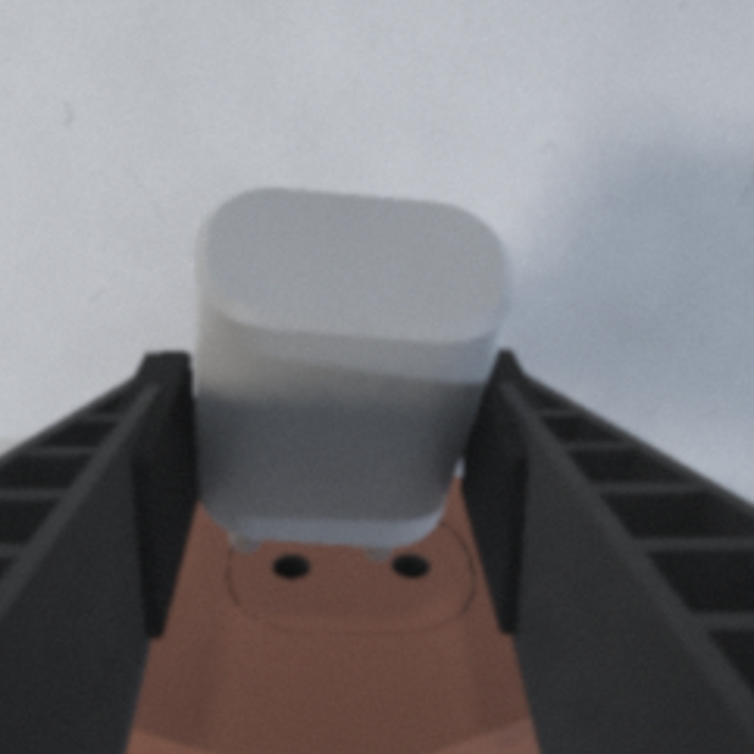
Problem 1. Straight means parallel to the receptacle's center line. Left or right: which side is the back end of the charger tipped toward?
Right
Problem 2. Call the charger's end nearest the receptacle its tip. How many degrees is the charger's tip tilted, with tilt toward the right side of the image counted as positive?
-4°
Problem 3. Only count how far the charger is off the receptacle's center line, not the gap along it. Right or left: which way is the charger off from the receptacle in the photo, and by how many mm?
Left, 6.2 mm
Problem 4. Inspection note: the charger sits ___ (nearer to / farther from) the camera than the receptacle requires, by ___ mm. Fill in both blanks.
Nearer to, 10.0 mm
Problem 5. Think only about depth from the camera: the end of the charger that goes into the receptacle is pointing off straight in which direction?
Away from the camera
